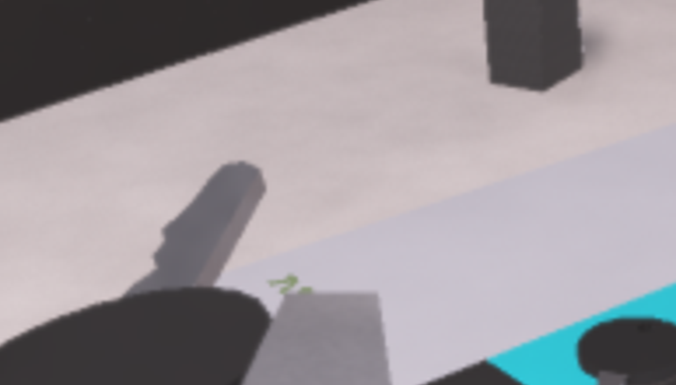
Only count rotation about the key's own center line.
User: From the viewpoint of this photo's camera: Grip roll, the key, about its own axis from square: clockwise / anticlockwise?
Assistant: Anticlockwise
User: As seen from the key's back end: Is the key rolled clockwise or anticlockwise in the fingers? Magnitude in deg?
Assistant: Anticlockwise, 10 degrees
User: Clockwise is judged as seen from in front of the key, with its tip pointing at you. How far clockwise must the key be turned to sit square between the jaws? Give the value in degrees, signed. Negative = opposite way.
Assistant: -10
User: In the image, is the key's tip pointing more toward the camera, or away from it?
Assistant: Away
